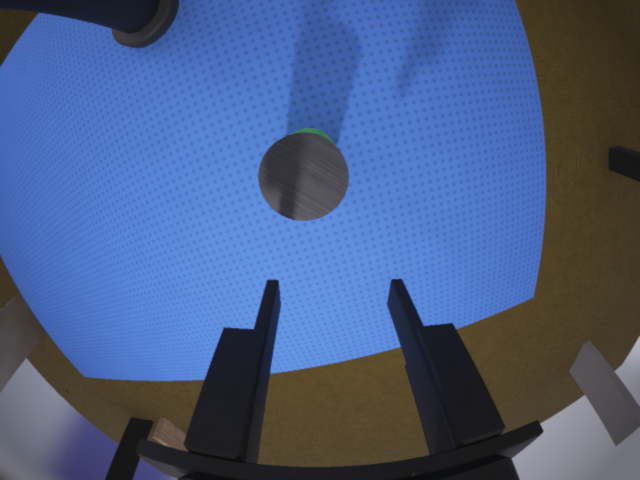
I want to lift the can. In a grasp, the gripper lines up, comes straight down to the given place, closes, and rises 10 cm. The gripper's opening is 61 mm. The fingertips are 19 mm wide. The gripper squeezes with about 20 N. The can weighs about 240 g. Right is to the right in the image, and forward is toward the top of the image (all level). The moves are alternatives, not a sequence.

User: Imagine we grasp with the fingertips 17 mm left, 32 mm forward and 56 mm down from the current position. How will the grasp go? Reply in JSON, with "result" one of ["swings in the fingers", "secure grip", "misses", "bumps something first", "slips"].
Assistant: {"result": "slips"}

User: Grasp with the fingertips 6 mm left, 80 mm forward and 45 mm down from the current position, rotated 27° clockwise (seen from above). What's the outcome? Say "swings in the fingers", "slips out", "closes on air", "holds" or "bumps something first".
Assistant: slips out

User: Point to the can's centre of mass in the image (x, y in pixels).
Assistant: (307, 161)

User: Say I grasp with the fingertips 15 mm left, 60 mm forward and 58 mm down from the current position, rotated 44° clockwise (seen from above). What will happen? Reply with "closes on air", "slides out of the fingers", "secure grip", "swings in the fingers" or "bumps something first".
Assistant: secure grip

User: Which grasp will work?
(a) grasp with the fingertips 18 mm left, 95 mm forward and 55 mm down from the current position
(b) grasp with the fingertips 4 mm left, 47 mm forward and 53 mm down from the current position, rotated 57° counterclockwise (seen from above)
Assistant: (b)

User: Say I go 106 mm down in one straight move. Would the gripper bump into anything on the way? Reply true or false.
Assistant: false

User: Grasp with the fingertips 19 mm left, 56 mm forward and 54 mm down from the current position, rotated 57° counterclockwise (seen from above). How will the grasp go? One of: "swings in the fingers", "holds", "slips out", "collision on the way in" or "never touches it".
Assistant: holds

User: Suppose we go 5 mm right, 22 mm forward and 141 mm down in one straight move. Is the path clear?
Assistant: No.

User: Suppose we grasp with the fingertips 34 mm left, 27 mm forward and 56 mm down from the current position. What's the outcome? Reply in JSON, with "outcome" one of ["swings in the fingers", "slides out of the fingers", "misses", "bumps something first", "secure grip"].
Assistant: {"outcome": "bumps something first"}

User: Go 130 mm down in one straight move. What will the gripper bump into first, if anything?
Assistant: Nothing

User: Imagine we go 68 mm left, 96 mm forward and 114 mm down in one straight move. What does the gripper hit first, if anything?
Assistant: The can

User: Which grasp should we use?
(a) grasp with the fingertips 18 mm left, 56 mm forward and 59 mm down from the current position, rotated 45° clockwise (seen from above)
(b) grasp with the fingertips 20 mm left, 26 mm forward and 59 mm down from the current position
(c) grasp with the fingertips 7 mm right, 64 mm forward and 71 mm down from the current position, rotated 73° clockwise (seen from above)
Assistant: (a)

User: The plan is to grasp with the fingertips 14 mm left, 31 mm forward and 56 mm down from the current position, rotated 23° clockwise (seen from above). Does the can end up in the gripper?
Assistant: No
